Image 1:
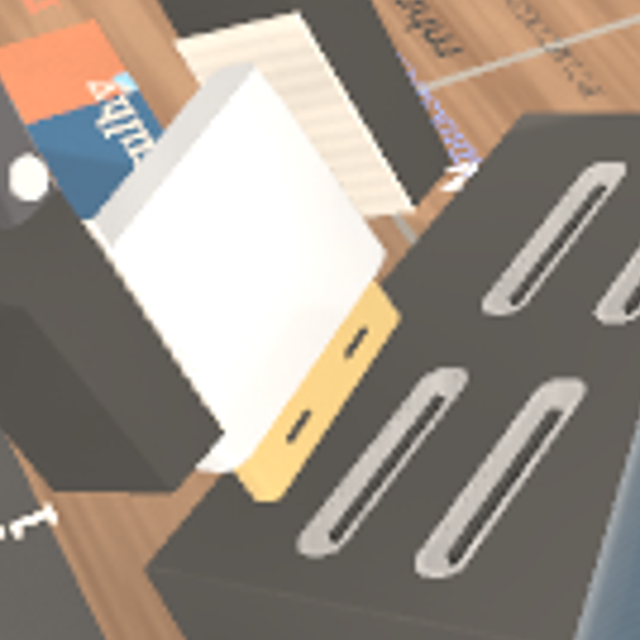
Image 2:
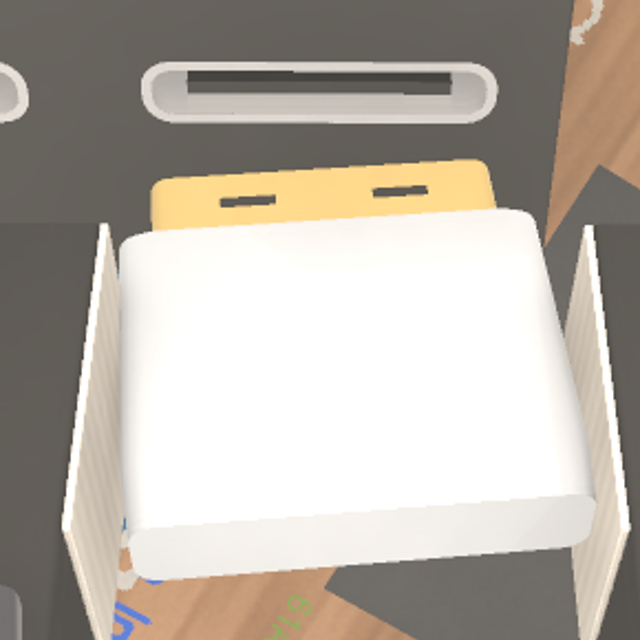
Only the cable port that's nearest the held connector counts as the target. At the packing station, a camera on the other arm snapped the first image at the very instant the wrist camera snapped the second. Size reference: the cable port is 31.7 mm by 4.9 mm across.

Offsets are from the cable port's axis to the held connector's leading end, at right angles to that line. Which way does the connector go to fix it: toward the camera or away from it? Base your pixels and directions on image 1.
Toward the camera, 3.4 mm.

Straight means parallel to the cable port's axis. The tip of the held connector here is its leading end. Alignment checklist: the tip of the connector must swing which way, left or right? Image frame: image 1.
left

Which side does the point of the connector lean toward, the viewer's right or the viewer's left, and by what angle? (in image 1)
The viewer's right, 7.9°

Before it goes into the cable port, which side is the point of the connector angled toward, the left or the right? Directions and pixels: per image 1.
It's angled toward the right.

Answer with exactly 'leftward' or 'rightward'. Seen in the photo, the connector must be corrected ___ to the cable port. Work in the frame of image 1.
rightward

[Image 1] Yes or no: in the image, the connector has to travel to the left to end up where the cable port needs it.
No

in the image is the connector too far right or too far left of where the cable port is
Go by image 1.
too far left
